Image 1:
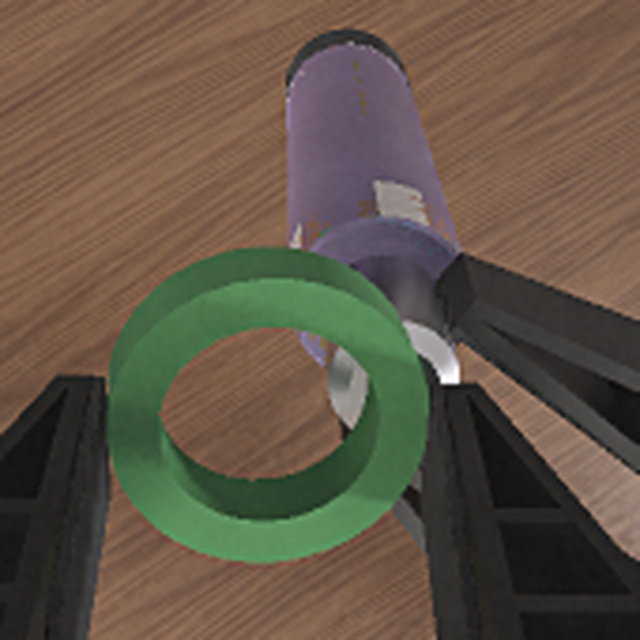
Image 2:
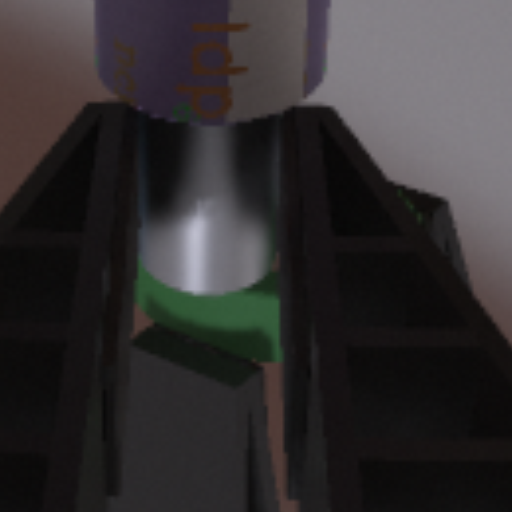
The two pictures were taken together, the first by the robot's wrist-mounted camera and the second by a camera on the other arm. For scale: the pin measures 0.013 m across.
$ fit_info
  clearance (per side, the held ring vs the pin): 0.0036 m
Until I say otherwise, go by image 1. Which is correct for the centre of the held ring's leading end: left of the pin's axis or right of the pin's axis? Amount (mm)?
left, 12.7 mm

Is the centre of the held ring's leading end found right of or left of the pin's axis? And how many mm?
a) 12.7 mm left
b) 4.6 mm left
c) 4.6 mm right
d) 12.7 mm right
a

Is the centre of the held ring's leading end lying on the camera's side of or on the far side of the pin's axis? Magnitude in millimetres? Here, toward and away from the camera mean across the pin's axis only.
camera's side, 2.0 mm

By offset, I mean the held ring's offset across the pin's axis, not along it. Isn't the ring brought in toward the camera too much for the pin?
Yes

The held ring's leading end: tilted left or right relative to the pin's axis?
left

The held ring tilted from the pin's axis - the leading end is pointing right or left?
left

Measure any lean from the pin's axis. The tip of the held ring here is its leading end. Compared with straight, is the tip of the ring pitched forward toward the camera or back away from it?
The tip is pitched forward toward the camera.

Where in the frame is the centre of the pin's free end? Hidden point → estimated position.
[395, 390]

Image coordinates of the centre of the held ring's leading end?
[262, 388]

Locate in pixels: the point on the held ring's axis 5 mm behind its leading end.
[267, 413]

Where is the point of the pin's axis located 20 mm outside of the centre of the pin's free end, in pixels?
[410, 492]

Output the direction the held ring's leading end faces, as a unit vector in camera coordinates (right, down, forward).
[-0.08, -0.53, 0.85]

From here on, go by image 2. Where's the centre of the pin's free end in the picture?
[207, 267]

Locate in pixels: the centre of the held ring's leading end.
[277, 217]

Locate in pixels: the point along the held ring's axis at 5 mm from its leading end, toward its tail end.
[274, 259]

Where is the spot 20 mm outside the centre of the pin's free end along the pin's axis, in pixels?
[204, 422]

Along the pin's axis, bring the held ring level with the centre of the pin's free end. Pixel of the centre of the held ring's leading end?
[278, 202]

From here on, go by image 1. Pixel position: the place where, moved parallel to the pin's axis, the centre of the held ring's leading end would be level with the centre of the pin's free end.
[262, 380]

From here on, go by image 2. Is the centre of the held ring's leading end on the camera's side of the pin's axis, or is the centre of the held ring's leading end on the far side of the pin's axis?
far side

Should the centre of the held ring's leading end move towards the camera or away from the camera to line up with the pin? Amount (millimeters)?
towards, 11.0 mm
